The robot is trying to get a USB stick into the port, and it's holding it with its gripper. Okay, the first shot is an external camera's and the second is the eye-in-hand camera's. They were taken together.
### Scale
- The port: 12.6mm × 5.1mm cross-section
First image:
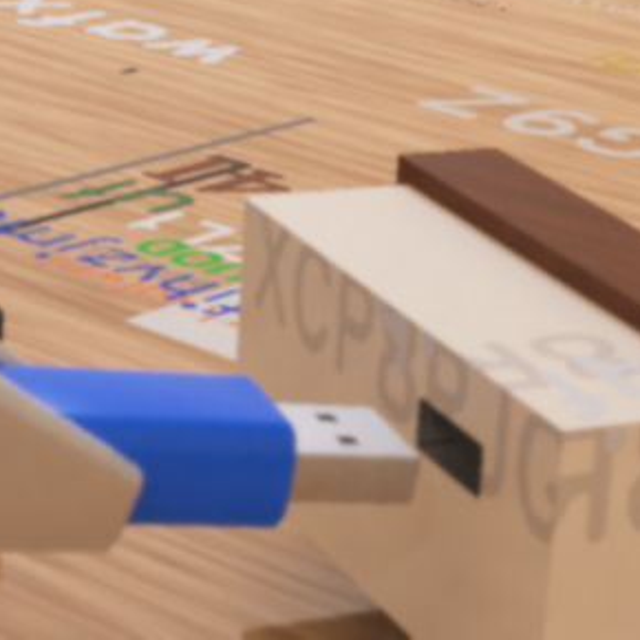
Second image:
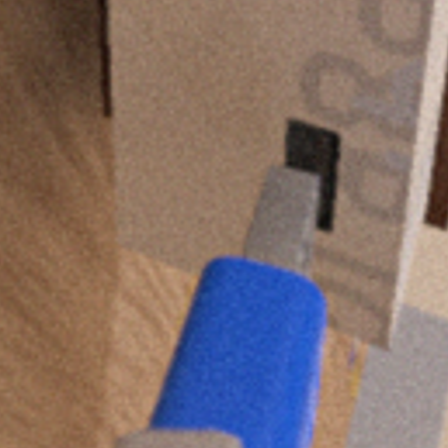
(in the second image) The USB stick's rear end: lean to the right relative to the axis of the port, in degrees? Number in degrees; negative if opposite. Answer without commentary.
+6

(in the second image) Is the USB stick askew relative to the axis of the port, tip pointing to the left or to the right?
left

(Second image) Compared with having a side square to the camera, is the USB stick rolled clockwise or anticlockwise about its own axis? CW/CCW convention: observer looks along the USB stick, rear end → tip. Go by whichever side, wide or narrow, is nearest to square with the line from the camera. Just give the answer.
anticlockwise

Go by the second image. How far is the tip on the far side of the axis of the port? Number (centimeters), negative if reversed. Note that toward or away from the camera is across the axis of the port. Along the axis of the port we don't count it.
+0.01

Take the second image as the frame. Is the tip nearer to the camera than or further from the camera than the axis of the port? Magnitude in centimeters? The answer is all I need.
0.01 cm further

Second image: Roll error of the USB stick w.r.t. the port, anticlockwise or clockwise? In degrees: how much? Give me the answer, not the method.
0 degrees

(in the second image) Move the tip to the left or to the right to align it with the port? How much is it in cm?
0.01 cm right

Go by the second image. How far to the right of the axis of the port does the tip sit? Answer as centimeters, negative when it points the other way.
-0.01

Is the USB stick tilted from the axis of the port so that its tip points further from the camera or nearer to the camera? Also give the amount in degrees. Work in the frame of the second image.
6 degrees further

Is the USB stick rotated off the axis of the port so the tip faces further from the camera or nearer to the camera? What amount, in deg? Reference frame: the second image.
6 degrees further
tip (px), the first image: (391,455)
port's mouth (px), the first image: (448,446)
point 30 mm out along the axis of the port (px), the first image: (131,486)
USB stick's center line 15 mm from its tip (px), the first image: (231,449)
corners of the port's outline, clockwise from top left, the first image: (419,394), (484,446), (479,501), (415,447)
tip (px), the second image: (289,223)
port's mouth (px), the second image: (310,176)
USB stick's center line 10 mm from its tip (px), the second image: (265,316)
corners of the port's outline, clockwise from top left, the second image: (286,116), (342,133), (332,235), (280,216)
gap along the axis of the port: 0.57 cm
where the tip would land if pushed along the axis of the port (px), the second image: (308,176)
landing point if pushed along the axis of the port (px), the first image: (448,448)

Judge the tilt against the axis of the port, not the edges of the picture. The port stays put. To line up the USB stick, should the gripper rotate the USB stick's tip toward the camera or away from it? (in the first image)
Rotate the tip 2° away from the camera.

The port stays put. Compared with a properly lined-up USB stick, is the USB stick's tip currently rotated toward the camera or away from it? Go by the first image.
The tip is rotated 2° toward the camera.

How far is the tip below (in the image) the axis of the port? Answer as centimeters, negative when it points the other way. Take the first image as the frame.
+0.01
